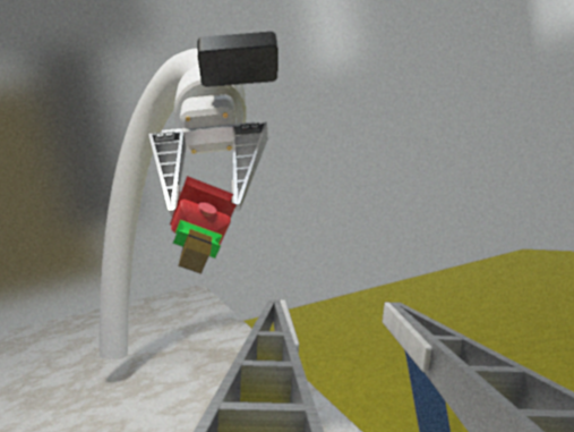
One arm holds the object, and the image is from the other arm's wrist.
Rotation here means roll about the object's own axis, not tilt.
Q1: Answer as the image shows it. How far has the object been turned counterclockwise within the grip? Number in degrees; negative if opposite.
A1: -28
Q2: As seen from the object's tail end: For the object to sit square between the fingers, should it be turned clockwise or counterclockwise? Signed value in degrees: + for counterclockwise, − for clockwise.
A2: -28
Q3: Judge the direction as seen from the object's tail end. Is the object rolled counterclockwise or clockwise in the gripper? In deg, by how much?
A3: Counterclockwise, 28°
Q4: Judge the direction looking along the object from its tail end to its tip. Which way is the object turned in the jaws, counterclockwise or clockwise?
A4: Counterclockwise
